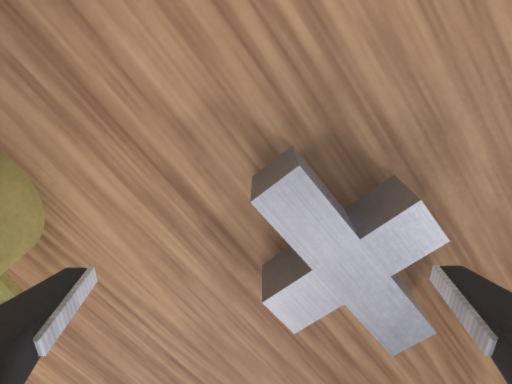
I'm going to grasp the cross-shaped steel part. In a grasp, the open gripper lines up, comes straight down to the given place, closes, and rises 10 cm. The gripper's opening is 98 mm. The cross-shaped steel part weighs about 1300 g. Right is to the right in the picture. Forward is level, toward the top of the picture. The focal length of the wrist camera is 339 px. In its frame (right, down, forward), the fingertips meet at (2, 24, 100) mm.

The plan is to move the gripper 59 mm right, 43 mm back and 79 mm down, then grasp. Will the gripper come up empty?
No

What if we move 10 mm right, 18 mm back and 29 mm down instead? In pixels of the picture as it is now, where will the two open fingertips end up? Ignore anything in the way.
(162, 265) and (411, 264)

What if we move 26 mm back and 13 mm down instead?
(125, 312) and (399, 311)

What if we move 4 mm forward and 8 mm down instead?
(107, 248) and (421, 246)

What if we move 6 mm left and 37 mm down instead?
(123, 215) and (371, 213)
